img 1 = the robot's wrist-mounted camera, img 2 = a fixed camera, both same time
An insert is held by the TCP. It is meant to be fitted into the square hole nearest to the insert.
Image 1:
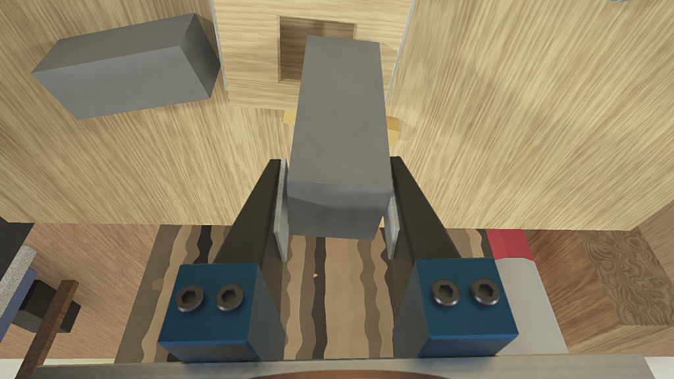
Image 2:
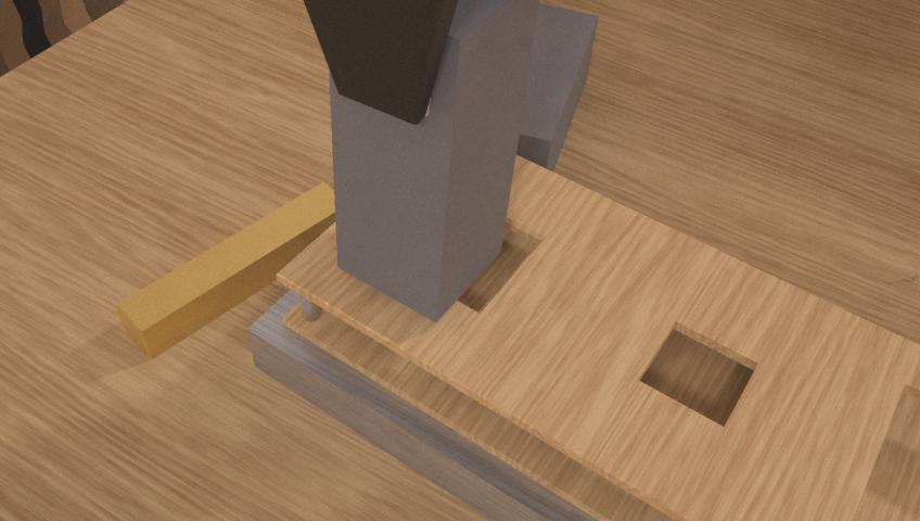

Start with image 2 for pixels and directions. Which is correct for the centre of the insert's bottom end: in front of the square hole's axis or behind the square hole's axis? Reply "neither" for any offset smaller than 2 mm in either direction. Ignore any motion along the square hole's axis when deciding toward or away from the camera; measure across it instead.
In front
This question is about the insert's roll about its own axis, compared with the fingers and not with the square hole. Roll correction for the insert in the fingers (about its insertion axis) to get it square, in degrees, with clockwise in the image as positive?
-7°
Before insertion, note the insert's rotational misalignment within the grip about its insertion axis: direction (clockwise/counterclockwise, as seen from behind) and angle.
Clockwise, 7°
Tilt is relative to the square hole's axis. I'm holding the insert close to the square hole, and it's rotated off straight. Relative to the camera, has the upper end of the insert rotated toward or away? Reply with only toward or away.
away
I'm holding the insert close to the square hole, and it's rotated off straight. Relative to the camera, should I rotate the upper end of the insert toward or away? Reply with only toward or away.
toward
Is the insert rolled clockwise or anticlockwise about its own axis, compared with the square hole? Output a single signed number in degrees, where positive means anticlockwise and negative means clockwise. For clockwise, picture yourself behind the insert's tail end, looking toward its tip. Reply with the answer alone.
+1
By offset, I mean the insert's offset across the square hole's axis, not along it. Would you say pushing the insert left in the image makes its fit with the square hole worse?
Yes
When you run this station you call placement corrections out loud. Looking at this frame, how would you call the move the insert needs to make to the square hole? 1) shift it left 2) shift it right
2
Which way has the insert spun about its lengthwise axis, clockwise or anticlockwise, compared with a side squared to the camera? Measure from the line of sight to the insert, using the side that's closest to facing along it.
Clockwise
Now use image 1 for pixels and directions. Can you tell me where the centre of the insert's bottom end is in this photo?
[339, 70]
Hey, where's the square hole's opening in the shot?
[315, 55]
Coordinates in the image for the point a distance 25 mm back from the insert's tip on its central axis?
[338, 105]
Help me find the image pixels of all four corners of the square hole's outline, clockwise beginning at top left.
[279, 17], [355, 25], [345, 87], [280, 82]
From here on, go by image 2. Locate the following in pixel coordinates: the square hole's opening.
[461, 245]
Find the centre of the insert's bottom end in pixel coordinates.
[420, 259]
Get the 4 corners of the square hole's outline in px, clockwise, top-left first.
[379, 254], [446, 189], [541, 237], [478, 309]
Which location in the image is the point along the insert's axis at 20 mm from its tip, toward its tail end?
[424, 202]
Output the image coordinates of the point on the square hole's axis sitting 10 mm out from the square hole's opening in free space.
[463, 219]
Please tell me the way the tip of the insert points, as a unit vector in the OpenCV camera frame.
[-0.07, 0.69, 0.72]
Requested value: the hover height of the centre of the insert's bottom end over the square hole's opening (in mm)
1.6 mm
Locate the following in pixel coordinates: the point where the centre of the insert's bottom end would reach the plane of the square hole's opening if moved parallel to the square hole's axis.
[420, 263]
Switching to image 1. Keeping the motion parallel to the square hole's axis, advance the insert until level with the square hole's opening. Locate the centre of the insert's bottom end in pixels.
[339, 68]
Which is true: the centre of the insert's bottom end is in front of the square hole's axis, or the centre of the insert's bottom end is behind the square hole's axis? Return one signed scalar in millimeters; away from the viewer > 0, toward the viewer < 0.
+6.0
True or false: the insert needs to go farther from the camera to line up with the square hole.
False
